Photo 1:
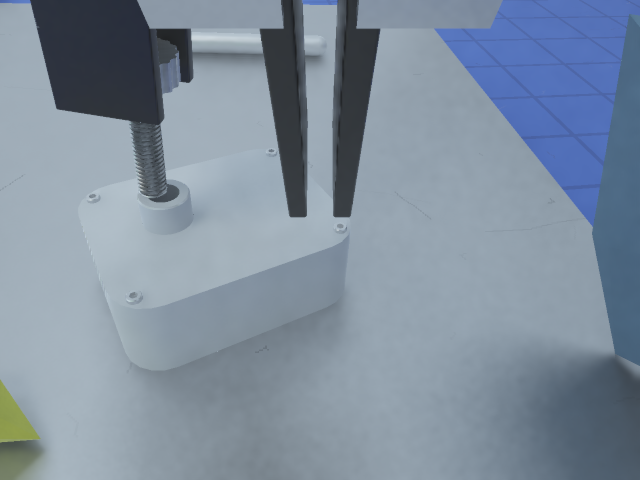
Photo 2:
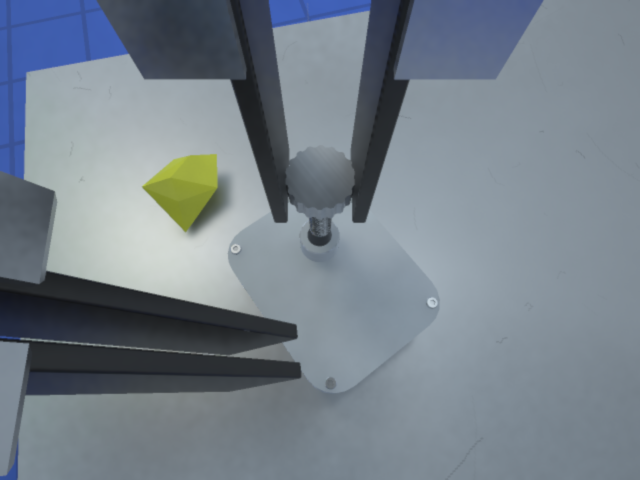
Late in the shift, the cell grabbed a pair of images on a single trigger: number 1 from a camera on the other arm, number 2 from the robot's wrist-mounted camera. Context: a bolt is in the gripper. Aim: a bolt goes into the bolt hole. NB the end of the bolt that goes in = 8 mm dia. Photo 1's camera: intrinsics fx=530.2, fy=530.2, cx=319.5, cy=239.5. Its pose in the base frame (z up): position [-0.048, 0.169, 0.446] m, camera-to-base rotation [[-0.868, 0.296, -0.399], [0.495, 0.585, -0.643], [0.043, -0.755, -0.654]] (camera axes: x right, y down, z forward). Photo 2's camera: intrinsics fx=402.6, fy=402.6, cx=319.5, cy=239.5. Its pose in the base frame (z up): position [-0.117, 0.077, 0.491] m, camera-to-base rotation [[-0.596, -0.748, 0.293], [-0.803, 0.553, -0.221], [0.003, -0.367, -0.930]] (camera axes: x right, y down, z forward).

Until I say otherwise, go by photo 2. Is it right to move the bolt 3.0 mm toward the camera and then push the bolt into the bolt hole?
Not yet. Tilt the bolt's back end 4° away from the camera, pivoting on its leading end. Then make that move, and slide it straight in.
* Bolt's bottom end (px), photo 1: (153, 190)
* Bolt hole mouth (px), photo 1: (163, 193)
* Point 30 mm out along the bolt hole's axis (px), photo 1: (144, 92)
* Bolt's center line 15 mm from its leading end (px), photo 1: (147, 144)
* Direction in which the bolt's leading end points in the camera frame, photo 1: [-0.11, 0.74, 0.66]
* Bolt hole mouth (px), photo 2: (319, 234)
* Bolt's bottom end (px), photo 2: (320, 226)
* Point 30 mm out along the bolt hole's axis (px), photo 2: (319, 195)
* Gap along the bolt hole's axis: 0.4 mm
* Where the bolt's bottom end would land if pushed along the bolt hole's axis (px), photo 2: (320, 227)
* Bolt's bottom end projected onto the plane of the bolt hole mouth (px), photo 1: (153, 191)

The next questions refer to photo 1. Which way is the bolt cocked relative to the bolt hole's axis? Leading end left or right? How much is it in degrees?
Left, 3°

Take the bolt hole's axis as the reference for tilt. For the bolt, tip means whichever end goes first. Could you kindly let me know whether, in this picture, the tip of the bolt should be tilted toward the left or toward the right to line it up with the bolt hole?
The tip should be tilted toward the right.

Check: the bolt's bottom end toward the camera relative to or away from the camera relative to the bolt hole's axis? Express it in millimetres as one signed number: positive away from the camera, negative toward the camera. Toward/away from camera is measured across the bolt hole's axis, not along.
1.5

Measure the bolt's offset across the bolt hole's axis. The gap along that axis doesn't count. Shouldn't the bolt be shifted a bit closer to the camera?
Yes

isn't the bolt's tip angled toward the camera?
no

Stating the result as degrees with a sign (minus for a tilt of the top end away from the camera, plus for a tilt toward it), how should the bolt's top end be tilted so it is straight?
-2°
